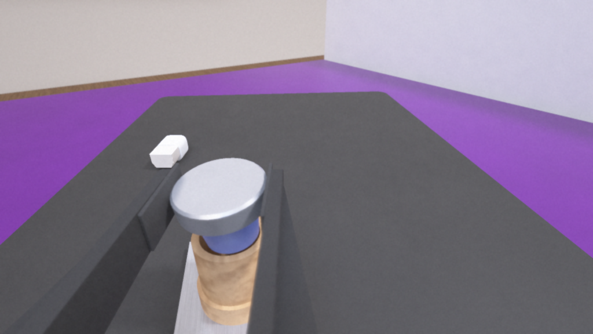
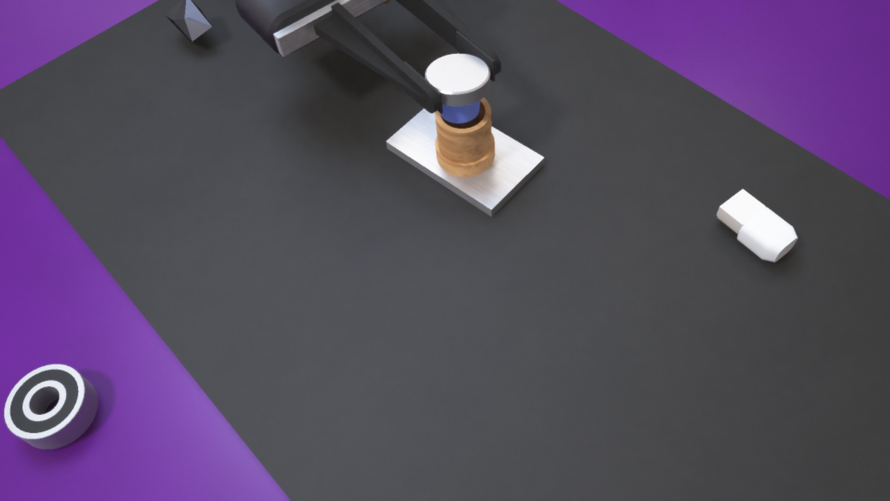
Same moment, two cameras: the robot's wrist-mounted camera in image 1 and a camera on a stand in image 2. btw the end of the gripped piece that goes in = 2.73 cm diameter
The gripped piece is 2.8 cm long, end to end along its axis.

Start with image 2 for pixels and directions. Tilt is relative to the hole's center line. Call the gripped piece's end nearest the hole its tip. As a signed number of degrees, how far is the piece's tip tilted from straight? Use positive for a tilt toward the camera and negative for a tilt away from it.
+6.7°
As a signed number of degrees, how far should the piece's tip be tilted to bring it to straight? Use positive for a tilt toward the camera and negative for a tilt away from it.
-6.7°
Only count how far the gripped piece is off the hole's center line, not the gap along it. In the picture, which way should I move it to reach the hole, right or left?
right
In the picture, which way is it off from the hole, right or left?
left
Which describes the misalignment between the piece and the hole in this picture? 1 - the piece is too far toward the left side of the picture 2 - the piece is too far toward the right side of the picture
1
